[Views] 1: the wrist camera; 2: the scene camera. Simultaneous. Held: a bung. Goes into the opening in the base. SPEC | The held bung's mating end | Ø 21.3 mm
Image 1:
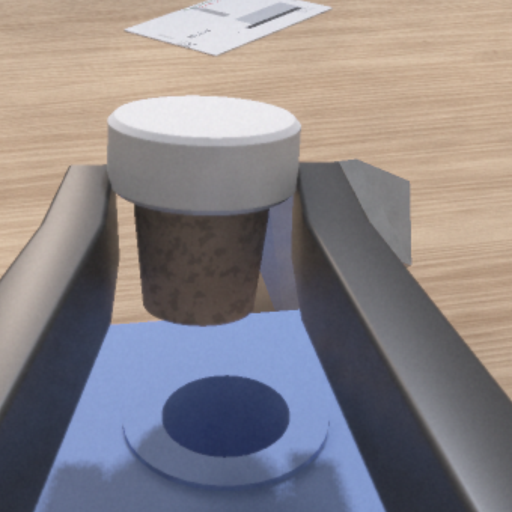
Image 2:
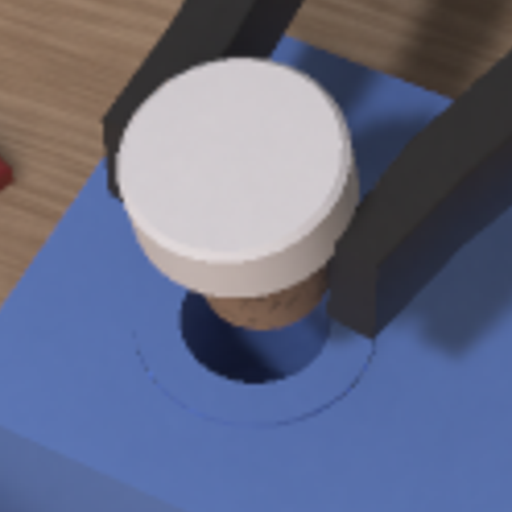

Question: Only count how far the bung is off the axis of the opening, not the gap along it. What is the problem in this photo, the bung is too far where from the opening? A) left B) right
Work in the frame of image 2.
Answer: B
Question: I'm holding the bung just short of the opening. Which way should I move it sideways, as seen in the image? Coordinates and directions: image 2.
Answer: Left.
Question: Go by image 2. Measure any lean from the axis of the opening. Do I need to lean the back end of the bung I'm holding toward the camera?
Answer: No.
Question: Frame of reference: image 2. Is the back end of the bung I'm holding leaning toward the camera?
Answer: Yes.
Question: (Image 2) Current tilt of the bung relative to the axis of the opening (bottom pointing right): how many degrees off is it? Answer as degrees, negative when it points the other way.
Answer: 7
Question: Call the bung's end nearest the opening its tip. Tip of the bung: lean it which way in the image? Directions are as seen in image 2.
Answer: Left
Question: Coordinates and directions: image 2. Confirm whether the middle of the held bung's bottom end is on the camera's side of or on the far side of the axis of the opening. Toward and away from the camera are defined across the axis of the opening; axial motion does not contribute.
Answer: Camera's side
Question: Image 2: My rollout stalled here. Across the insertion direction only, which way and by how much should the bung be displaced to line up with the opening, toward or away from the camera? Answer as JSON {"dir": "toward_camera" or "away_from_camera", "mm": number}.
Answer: {"dir": "away_from_camera", "mm": 5}
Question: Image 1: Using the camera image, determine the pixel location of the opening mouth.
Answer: (225, 414)
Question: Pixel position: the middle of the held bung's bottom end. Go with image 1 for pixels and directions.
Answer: (198, 303)
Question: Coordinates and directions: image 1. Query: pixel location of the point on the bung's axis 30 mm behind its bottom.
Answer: (204, 124)
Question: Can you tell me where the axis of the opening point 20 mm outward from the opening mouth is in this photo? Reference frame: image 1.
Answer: (225, 315)
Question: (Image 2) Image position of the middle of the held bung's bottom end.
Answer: (266, 269)
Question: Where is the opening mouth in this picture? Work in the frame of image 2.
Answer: (255, 318)
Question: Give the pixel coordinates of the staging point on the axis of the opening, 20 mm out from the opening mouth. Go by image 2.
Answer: (254, 238)
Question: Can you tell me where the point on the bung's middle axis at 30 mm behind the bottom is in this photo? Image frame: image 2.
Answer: (233, 159)
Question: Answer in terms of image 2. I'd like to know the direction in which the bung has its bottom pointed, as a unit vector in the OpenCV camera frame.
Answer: [0.16, 0.54, 0.83]
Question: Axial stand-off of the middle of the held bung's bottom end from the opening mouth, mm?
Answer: 20 mm
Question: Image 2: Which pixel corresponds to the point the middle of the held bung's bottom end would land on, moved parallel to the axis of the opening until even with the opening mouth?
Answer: (267, 349)
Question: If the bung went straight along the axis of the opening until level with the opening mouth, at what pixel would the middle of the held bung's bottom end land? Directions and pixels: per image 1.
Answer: (200, 401)
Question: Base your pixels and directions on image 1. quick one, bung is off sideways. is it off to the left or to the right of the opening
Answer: to the left
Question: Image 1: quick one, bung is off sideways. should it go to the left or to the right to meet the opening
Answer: to the right
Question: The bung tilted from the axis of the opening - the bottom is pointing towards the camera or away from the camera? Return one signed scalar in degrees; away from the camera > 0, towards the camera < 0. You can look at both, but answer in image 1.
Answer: -10
